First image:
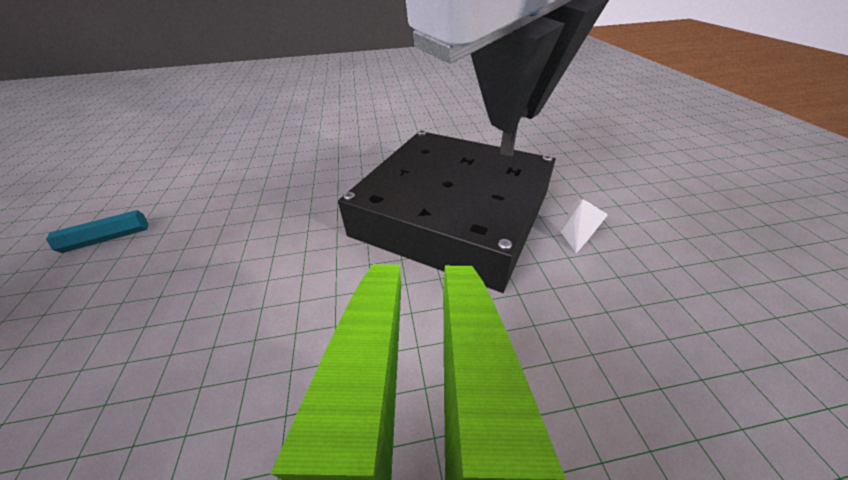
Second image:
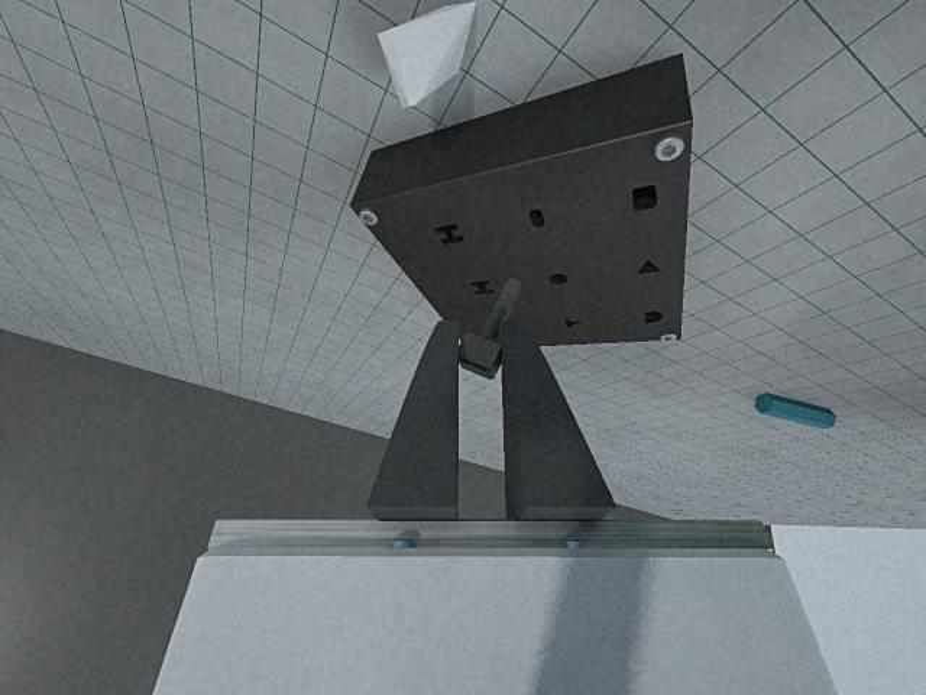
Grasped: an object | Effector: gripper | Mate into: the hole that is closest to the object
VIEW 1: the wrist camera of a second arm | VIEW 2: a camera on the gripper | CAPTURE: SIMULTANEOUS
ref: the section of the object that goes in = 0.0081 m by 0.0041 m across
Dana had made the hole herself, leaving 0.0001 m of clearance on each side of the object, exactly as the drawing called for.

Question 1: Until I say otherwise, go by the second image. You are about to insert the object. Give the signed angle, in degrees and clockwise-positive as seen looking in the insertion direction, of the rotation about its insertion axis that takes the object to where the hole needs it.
-17°

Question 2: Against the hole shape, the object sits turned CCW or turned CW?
CW

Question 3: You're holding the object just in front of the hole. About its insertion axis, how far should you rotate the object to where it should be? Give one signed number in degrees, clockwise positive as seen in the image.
-17°

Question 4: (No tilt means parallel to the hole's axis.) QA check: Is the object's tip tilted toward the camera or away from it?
The tip is tilted 11° toward the camera.

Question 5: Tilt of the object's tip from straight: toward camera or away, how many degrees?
Toward, 11°

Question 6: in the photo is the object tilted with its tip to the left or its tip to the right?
right

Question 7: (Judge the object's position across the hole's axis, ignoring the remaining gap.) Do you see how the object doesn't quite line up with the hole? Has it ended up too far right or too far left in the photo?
It's ended up too far left.

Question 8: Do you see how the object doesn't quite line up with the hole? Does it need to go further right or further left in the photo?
It needs to go further right.

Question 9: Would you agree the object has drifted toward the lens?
No

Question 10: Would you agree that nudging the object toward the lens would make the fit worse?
No

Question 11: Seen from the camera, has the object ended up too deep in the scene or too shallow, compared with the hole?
Too deep

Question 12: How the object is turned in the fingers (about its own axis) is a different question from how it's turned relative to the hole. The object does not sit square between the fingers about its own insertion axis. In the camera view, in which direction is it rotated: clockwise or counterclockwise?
Counterclockwise
